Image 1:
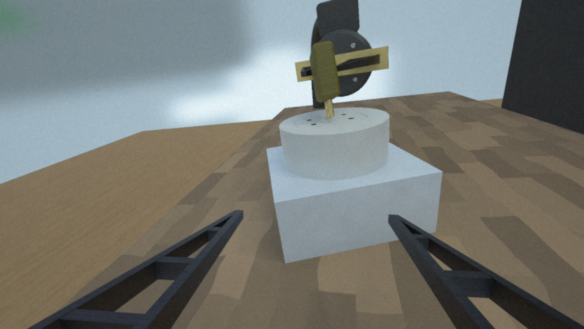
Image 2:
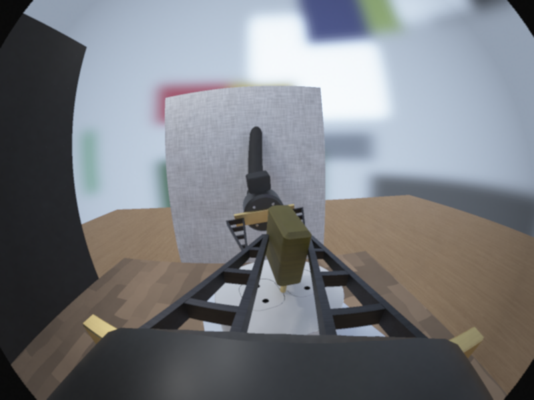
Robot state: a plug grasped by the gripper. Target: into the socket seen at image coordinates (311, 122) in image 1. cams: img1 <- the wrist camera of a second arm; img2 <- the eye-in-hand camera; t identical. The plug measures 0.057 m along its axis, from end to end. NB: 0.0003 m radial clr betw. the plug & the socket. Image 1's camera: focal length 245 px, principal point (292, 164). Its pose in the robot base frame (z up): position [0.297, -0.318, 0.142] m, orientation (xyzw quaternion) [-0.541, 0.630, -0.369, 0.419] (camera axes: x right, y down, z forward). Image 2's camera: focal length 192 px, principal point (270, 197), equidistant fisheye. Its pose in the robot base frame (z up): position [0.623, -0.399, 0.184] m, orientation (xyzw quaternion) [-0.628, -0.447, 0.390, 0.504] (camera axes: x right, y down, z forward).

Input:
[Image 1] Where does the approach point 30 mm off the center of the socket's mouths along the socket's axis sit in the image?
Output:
(307, 87)

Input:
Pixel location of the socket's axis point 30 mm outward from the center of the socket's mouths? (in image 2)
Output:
(301, 248)

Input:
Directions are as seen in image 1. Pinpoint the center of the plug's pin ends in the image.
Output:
(330, 117)

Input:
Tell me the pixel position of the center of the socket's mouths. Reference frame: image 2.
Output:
(300, 281)

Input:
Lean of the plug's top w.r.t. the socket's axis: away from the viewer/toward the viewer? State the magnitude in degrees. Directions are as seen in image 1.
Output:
Away, 12°

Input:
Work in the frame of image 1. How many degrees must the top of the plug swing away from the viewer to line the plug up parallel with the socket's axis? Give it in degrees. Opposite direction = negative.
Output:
-12

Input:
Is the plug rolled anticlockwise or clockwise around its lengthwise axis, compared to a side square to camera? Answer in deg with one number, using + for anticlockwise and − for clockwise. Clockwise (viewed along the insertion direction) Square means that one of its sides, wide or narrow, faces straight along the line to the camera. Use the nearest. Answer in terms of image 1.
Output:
8

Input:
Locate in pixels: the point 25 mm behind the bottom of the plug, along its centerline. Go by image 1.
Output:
(326, 88)

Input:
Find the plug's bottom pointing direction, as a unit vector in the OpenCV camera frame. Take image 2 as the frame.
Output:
[-0.07, 0.92, 0.38]

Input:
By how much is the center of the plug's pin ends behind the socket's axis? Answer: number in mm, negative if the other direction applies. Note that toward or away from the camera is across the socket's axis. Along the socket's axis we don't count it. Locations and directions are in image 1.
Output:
0

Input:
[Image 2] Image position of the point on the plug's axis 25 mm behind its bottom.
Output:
(282, 257)

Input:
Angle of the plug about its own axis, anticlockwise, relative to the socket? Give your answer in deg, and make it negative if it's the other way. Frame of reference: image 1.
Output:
-7

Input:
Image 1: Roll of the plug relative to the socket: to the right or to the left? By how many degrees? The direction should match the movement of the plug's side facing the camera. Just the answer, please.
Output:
Left, 7°

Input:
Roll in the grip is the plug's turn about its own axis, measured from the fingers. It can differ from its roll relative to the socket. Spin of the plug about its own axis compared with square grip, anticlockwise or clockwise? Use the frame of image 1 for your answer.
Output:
Anticlockwise

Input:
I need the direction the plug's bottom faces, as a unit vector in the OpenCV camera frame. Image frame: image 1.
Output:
[0.19, 0.97, 0.16]

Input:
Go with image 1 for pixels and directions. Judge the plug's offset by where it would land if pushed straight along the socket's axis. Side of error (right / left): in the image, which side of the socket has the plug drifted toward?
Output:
Right

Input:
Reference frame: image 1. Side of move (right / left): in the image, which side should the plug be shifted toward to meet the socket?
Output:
Left

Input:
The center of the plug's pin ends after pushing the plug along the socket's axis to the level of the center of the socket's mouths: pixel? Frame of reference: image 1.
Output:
(330, 120)

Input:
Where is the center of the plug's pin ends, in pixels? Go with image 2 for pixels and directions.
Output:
(279, 282)

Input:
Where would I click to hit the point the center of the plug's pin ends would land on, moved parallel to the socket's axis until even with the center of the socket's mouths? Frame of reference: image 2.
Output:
(279, 284)
